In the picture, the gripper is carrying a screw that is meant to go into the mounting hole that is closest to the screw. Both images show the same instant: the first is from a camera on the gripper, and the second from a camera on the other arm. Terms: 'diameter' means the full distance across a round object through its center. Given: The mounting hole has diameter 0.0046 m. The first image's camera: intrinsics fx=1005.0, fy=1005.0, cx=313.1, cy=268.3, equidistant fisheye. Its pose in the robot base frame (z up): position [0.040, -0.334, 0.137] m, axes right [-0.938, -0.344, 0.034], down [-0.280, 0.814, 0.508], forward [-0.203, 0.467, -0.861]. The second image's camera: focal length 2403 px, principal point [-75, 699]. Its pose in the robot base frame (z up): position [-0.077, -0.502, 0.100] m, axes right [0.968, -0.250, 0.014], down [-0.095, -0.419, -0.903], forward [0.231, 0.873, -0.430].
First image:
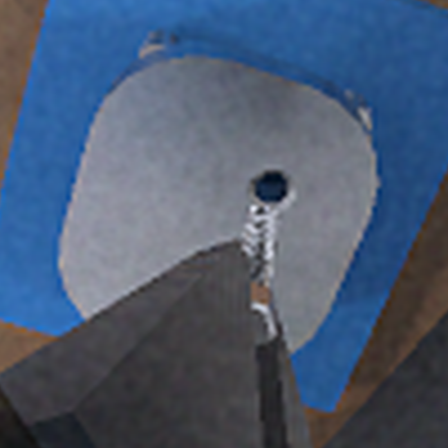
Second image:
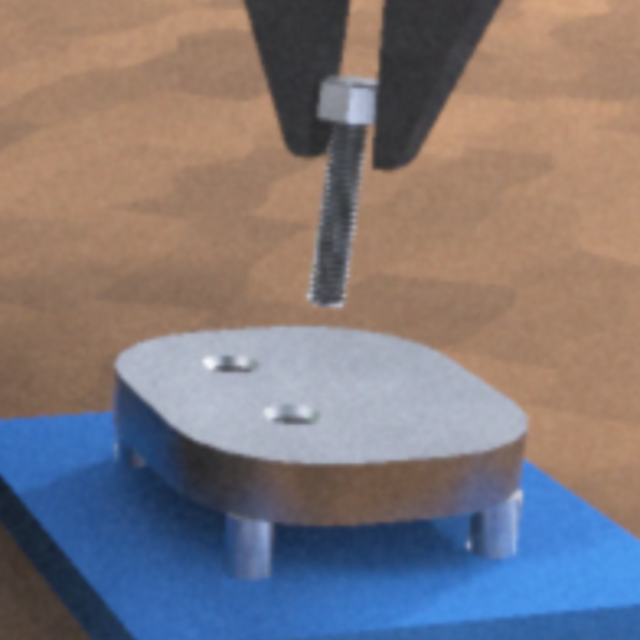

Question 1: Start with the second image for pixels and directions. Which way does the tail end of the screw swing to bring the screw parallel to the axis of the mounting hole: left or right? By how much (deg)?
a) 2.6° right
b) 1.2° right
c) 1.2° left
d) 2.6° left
d
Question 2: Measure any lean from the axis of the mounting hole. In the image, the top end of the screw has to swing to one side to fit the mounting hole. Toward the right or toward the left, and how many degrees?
Toward the left, 2.6°
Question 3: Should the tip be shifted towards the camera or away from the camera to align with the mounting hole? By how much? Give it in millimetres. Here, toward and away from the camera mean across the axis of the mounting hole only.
away, 1.1 mm
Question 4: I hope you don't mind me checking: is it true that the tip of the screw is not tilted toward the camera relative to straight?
No
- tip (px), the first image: [263, 219]
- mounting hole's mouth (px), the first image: [271, 191]
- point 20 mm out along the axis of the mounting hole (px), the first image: [271, 268]
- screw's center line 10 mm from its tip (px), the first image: [254, 263]
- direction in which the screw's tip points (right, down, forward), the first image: [0.05, -0.53, 0.85]
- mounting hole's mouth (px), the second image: [293, 414]
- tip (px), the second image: [326, 303]
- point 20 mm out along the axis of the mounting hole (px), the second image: [308, 226]
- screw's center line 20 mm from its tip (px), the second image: [352, 103]
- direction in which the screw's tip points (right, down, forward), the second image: [-0.07, 0.93, 0.36]
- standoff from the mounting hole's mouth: 12.5 mm
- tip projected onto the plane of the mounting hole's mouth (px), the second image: [315, 419]
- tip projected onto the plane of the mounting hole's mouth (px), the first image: [264, 174]
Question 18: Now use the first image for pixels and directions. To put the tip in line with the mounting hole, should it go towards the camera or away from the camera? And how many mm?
away, 2.4 mm
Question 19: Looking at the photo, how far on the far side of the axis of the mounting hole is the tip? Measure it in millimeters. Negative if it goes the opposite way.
-2.4
